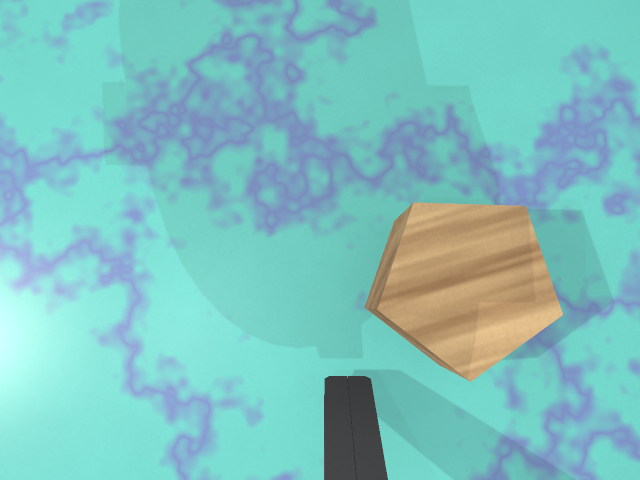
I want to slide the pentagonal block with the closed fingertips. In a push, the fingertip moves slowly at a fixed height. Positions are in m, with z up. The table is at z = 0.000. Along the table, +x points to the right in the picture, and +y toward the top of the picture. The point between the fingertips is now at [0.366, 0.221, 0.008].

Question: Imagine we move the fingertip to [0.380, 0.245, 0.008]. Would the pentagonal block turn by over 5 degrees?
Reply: Yes.

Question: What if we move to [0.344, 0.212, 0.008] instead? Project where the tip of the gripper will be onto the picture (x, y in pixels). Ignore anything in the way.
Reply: [268, 414]

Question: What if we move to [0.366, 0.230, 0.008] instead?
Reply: [346, 351]
